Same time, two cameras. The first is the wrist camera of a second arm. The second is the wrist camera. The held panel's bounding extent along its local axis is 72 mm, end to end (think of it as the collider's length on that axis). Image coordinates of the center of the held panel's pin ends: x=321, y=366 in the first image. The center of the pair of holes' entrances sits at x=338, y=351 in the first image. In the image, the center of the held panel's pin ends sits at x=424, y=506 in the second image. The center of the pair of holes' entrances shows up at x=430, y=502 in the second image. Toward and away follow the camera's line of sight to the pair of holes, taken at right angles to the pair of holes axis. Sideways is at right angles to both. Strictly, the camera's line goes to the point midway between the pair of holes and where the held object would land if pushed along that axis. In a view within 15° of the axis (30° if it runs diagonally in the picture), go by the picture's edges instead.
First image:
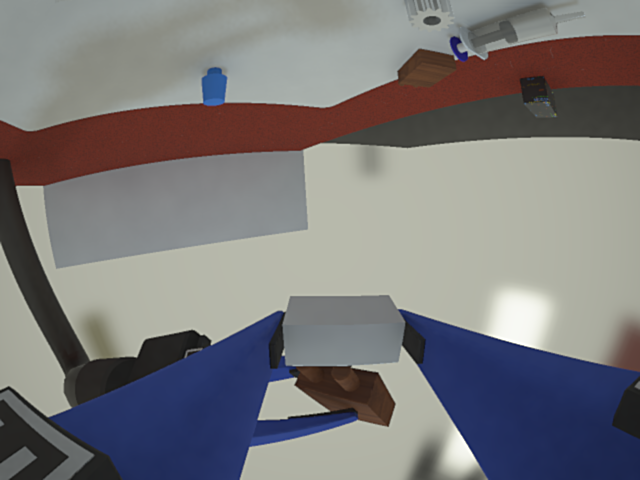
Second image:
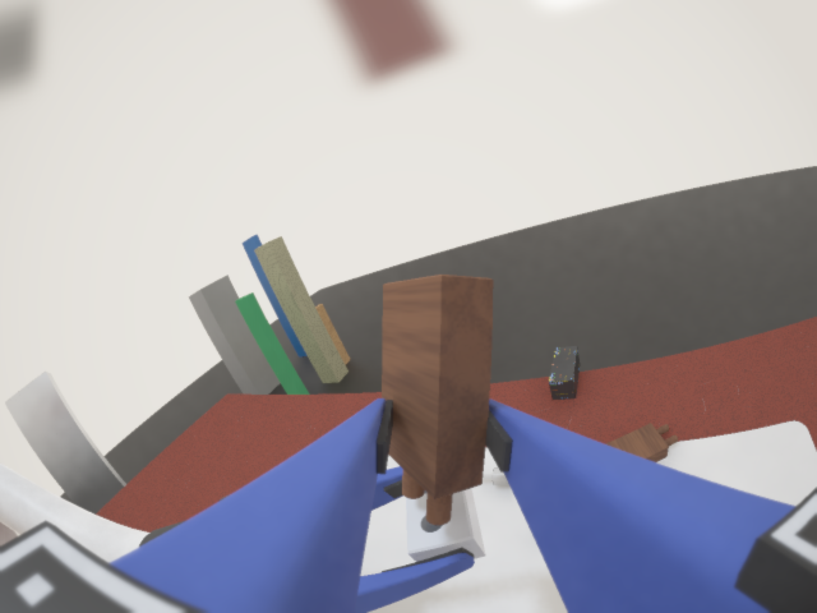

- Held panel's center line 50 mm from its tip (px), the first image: x=354, y=400
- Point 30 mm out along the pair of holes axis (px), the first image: x=336, y=403
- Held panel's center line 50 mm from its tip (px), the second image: x=429, y=358
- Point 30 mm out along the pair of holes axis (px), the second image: x=395, y=452
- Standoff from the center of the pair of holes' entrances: 7.9 mm
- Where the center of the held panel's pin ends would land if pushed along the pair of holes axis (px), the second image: x=433, y=517
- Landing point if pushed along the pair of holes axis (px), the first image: x=321, y=350
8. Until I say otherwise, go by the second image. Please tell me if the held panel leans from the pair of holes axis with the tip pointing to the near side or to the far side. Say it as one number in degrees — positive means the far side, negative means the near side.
-12
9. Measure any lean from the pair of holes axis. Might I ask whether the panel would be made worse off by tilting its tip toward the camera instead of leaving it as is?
Yes
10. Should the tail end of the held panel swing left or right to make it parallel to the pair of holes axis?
Left
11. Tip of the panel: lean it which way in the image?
Right
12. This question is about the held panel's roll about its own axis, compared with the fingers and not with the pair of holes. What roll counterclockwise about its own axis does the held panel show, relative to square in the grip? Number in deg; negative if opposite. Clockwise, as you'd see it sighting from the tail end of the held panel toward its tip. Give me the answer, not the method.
26
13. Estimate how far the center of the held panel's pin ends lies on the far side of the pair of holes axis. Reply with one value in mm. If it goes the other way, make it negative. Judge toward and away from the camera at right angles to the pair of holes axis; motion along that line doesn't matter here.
-6.3
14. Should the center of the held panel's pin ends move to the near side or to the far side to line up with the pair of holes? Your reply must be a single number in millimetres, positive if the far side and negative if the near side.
6.3
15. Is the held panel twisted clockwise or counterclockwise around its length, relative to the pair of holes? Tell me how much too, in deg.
Counterclockwise, 28°
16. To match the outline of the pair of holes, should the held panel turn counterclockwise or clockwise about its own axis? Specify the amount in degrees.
Clockwise, 28°
